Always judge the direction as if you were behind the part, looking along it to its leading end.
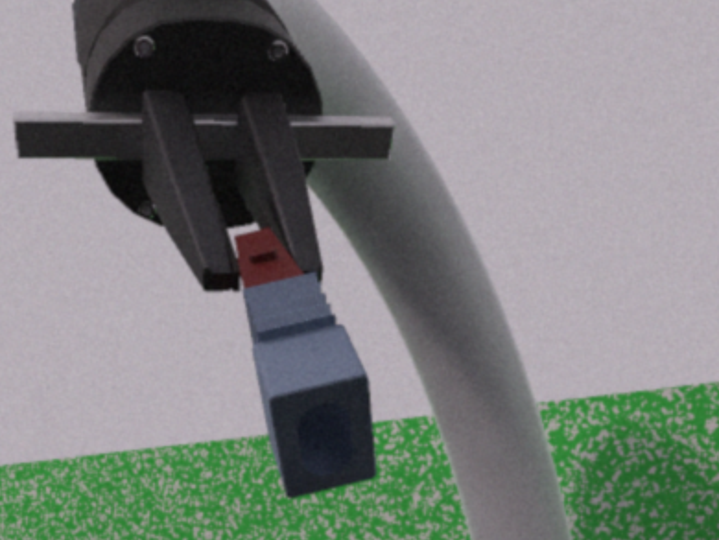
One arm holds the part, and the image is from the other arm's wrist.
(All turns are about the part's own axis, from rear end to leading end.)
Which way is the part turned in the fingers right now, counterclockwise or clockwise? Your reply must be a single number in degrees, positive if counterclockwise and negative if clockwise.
-13.1
